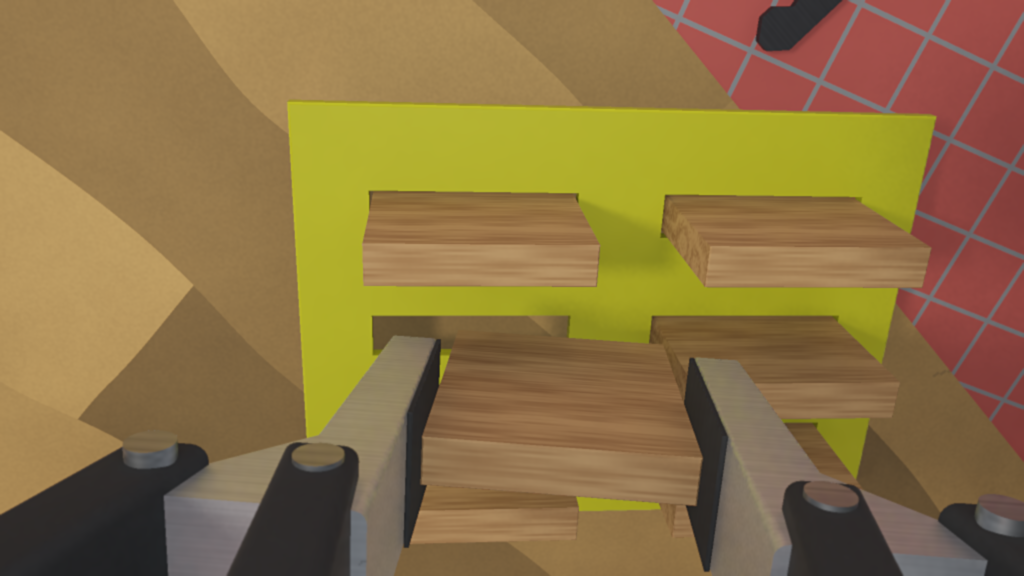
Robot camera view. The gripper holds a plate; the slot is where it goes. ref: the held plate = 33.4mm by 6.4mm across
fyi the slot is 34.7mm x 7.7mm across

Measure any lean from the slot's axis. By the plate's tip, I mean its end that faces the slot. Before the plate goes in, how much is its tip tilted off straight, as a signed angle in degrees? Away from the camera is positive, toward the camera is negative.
+8°

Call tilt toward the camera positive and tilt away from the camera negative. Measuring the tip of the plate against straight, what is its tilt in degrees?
-8°

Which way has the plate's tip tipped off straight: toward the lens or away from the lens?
Away from the lens, by 8°.

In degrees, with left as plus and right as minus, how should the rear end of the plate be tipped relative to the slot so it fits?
-6°

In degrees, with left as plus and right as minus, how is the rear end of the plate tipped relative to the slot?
+6°

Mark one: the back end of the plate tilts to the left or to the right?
left

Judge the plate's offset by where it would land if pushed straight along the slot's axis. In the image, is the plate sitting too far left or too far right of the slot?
Right

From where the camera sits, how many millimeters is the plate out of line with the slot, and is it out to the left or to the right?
14 mm, to the right

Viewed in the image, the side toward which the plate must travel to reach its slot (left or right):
Left
